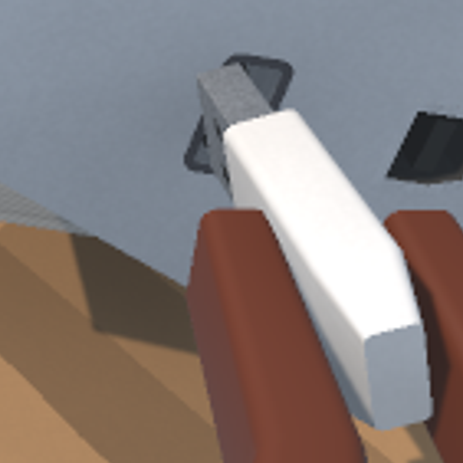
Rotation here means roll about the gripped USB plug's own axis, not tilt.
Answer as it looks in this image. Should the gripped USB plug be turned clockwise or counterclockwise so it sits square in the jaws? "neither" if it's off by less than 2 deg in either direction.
clockwise

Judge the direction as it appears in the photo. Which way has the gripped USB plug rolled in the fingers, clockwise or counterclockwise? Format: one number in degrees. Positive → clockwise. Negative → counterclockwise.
-16
